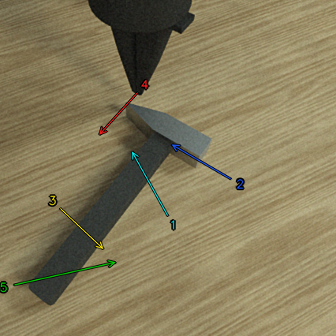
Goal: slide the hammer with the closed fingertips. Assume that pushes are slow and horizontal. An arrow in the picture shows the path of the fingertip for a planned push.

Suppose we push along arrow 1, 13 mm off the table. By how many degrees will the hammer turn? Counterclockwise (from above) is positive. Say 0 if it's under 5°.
-35
